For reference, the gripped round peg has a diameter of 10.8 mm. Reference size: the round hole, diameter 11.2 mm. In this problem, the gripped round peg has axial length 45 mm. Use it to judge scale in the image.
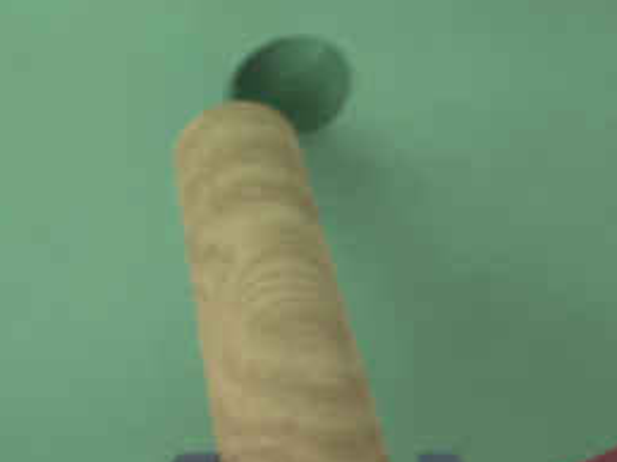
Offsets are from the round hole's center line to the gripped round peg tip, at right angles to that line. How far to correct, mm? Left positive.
-6.4 mm

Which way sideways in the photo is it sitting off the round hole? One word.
left
